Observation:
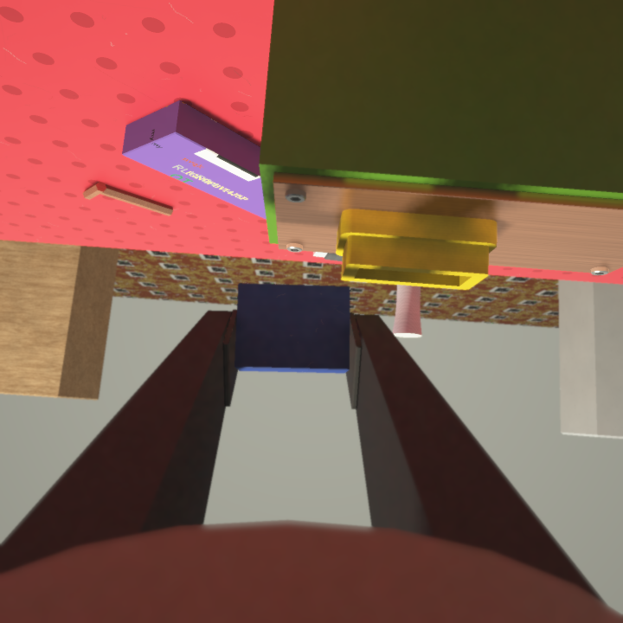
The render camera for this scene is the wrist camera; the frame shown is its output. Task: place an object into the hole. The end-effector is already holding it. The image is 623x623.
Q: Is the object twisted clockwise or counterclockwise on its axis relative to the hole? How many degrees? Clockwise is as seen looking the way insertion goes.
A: 0°
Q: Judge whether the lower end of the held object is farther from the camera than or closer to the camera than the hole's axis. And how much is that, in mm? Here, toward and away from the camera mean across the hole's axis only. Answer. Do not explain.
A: 2.9 mm closer
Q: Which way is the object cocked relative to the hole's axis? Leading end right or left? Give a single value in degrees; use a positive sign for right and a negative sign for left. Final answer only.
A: -3
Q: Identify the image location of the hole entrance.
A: (411,277)
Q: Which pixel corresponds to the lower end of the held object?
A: (294,288)
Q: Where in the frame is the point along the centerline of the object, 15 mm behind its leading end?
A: (292,343)
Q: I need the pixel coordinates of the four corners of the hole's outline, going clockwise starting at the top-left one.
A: (359,268), (472,276), (459,286), (354,278)
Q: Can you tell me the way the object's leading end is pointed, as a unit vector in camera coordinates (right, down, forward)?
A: [0.02, -0.98, 0.19]
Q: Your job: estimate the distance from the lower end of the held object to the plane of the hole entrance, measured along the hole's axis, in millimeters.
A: 5.6
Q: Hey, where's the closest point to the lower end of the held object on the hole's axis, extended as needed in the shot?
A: (410,297)
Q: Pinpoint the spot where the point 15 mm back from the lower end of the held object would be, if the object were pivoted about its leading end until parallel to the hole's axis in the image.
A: (290,343)
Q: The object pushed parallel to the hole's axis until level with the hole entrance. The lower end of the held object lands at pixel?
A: (295,268)
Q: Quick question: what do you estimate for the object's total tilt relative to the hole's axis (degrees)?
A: 3
